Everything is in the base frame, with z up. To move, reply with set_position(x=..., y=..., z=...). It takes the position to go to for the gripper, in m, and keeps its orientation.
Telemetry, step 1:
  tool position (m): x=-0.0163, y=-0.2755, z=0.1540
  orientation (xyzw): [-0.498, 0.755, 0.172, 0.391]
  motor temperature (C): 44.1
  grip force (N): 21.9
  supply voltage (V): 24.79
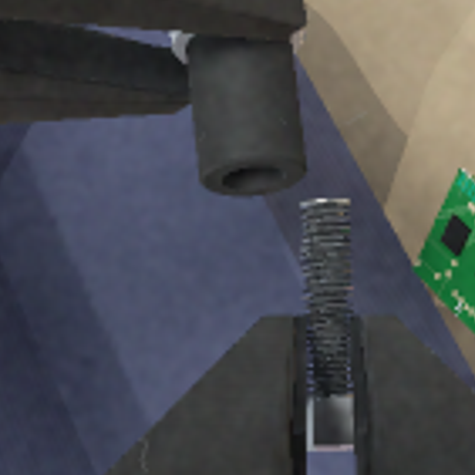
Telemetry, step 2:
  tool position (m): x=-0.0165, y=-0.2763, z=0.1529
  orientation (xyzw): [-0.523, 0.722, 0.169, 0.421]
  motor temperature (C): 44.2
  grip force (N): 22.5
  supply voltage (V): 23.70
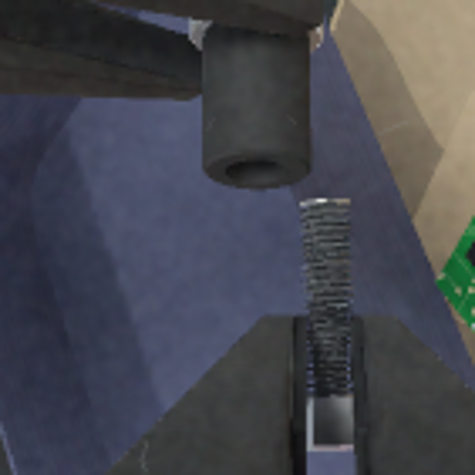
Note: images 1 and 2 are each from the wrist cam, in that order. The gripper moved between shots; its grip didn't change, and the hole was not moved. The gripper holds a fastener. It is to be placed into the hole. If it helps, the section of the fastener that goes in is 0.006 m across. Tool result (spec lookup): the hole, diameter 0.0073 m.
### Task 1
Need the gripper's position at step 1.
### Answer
x=-0.0163, y=-0.2755, z=0.1540
